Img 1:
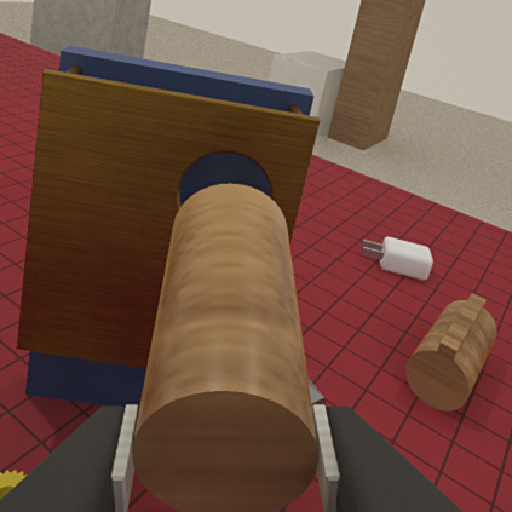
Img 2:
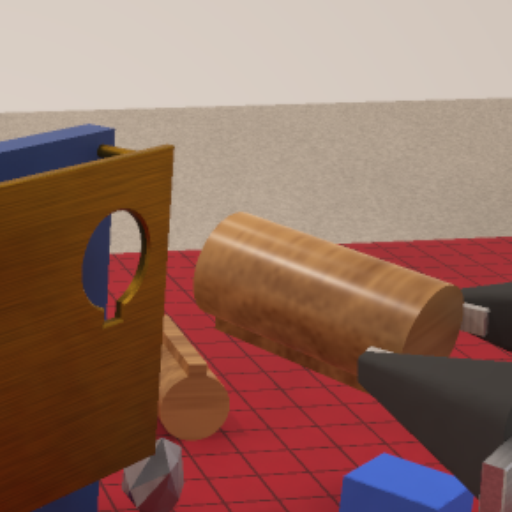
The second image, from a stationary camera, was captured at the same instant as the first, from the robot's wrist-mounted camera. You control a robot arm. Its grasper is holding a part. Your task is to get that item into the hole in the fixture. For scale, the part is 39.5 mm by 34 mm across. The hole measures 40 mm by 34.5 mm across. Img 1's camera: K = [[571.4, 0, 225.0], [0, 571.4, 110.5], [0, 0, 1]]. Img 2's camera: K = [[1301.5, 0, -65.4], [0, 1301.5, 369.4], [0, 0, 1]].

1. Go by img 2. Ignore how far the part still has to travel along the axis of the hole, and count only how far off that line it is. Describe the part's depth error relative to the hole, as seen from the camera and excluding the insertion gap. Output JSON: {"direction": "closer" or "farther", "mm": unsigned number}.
{"direction": "closer", "mm": 3.0}

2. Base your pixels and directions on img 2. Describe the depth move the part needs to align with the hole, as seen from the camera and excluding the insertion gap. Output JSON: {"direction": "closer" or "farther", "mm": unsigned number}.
{"direction": "farther", "mm": 3.0}

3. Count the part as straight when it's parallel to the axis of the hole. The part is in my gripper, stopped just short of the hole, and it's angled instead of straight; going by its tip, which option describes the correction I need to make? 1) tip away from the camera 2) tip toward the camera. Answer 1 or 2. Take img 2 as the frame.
1

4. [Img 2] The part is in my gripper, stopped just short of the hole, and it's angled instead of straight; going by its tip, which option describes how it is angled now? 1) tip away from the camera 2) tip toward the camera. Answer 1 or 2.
2

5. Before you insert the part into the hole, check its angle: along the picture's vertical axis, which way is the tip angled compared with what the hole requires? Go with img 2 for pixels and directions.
Up

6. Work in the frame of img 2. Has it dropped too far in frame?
No

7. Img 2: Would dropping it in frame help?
Yes

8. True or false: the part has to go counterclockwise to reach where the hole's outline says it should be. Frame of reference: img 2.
False.

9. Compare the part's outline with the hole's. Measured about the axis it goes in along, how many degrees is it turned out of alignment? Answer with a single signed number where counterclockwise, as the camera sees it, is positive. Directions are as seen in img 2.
+10 degrees
